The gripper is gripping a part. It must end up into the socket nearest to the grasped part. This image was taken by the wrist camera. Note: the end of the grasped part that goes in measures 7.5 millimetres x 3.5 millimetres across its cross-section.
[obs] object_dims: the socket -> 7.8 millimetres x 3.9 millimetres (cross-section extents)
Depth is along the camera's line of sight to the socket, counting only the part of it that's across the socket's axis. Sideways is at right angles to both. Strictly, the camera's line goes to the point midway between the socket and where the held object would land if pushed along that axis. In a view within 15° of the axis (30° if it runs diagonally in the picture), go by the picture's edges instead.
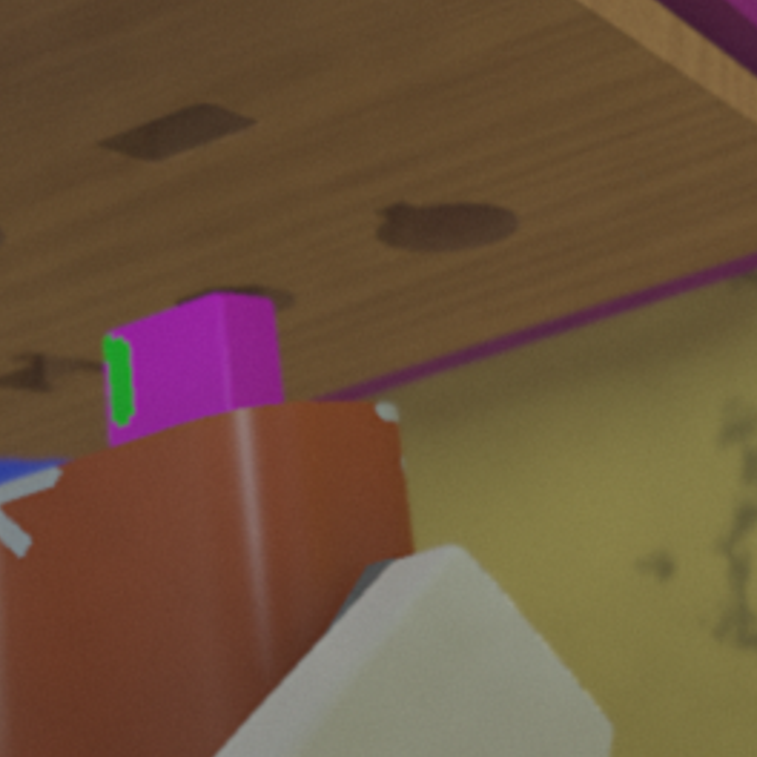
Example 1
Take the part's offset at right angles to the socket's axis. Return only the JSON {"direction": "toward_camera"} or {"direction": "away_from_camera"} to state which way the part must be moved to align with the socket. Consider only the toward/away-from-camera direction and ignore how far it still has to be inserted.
{"direction": "away_from_camera"}
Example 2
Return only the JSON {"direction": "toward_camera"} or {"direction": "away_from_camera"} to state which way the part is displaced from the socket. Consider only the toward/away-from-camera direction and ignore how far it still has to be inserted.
{"direction": "toward_camera"}
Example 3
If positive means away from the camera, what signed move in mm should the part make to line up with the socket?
+3 mm
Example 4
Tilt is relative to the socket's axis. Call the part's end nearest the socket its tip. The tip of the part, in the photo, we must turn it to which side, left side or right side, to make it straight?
right
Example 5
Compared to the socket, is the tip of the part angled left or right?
Left.
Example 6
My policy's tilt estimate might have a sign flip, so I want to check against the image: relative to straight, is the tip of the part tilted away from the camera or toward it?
The tip is tilted toward the camera.
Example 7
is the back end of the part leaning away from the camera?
yes
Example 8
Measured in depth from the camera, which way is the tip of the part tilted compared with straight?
Toward the camera
